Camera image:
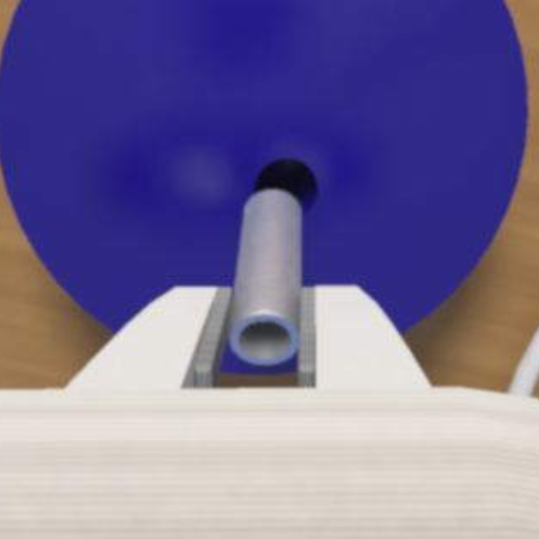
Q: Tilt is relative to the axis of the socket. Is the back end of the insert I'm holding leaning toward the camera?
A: No.
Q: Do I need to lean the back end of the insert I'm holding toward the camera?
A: Yes.
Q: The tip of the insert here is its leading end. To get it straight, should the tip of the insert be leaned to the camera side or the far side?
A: Lean it 20° to the far side.
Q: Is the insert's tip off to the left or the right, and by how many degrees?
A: The right, 7°
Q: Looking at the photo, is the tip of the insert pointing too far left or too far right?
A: It's pointing too far right.
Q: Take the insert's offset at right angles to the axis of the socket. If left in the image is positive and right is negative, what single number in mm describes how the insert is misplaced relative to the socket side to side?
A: +3.5 mm
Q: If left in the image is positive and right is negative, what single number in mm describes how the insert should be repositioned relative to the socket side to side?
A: -3.5 mm
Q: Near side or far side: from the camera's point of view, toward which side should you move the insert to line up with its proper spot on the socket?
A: Near side
